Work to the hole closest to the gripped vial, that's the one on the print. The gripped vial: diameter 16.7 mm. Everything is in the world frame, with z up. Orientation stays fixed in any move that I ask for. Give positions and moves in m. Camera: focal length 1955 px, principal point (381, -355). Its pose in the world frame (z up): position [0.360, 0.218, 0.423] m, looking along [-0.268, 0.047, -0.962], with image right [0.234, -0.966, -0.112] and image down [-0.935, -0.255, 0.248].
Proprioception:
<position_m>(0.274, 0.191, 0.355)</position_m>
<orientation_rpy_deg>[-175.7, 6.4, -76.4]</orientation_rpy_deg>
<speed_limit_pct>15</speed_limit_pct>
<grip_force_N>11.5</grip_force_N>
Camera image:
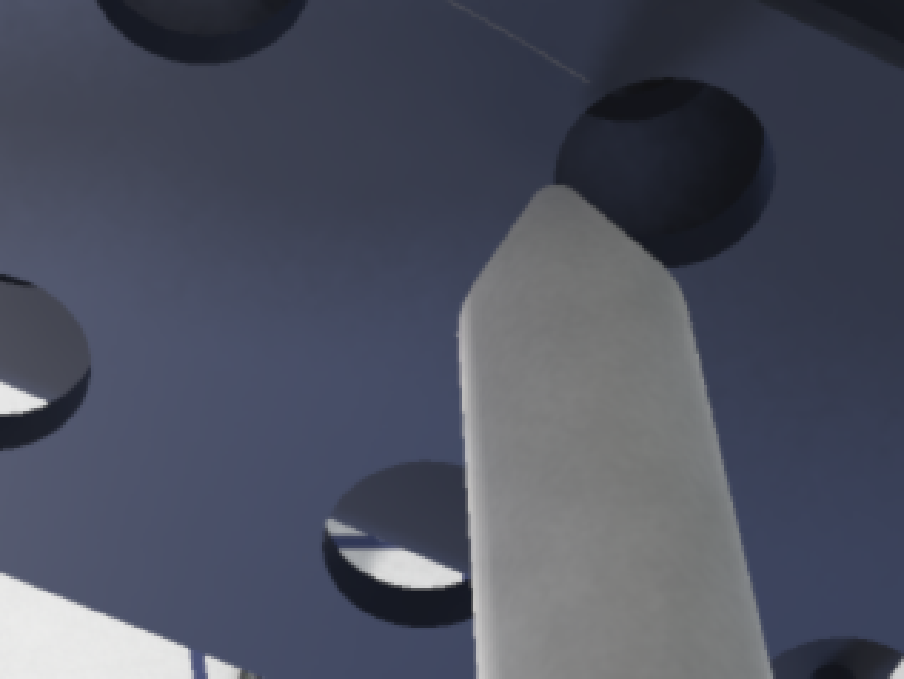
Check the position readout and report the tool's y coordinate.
0.191 m

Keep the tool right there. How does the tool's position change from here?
(0.000, 0.000, 0.000)

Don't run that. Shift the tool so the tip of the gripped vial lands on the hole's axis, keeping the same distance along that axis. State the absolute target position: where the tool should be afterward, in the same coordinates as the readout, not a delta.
(0.276, 0.182, 0.354)
